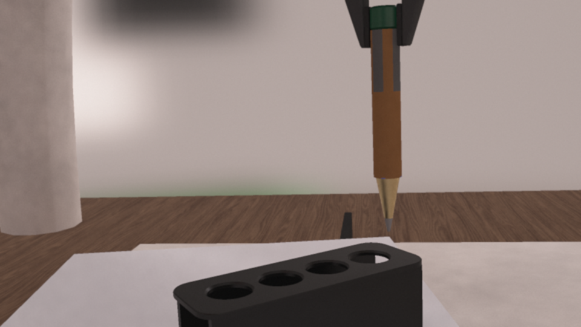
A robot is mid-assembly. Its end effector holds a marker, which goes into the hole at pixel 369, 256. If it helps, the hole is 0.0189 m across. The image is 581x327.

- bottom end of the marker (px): (388, 231)
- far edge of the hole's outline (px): (369, 250)
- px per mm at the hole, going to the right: 2.1
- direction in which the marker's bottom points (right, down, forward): [0.04, 0.99, 0.15]
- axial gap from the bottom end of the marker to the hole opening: 11.3 mm
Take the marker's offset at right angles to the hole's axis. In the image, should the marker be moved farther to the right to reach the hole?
No
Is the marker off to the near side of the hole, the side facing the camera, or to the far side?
far
